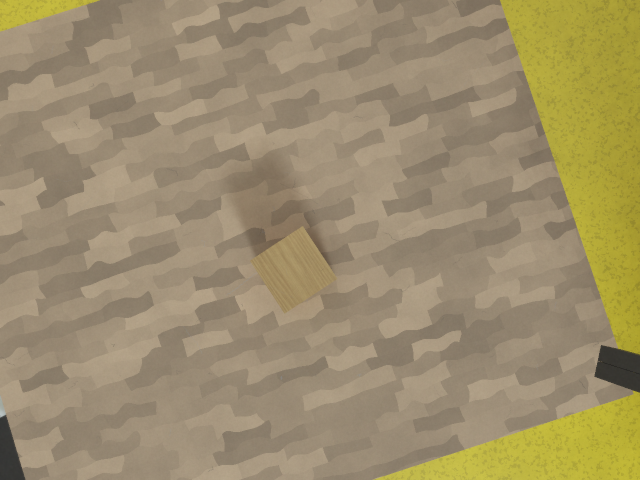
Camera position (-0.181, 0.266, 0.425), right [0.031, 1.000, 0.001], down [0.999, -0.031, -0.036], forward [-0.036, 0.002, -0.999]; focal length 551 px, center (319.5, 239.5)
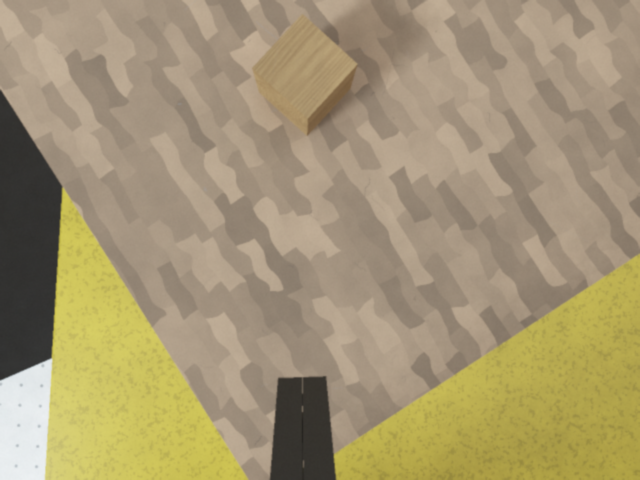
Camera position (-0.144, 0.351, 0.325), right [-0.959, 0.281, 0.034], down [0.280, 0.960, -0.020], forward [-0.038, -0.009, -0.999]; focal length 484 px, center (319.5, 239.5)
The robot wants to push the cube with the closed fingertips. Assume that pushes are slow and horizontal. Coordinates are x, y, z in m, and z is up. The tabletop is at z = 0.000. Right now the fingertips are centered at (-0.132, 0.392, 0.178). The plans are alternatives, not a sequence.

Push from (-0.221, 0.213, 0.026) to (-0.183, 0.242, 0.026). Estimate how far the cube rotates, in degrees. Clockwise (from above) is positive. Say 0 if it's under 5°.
0

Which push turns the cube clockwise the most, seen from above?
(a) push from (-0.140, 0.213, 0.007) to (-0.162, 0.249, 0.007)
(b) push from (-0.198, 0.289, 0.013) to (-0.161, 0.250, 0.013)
(b)

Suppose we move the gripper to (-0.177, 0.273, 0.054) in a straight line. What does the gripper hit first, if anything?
Nothing
